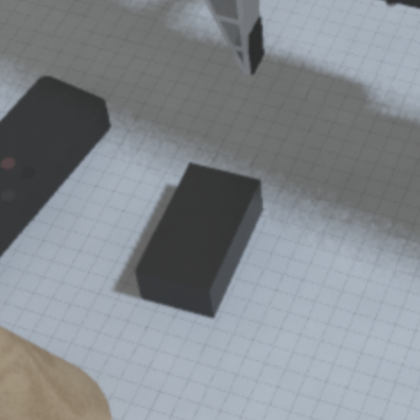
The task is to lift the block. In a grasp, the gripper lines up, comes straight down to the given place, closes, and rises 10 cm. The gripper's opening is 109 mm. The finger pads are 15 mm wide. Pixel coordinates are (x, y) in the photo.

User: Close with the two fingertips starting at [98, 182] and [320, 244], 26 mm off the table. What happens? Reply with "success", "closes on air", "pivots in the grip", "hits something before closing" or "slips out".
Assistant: closes on air
